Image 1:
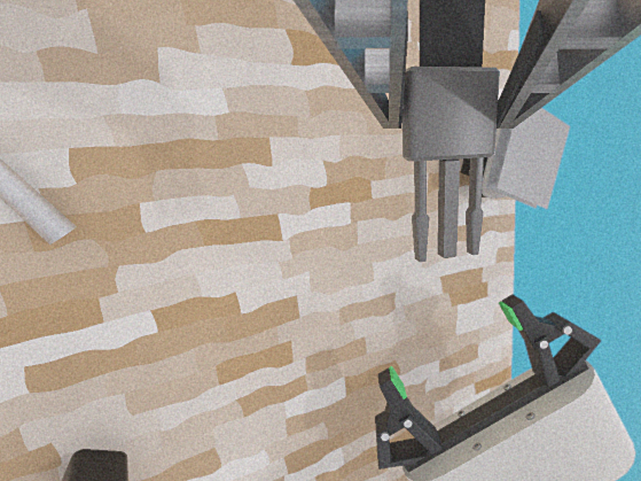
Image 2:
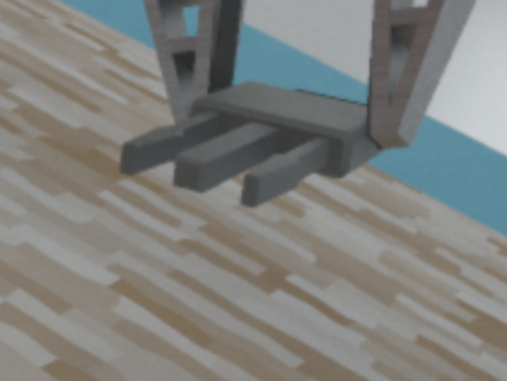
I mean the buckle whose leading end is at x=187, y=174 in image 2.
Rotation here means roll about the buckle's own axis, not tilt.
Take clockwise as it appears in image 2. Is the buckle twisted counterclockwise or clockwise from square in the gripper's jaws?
Clockwise

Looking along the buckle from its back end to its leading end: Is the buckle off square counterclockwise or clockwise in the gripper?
Counterclockwise
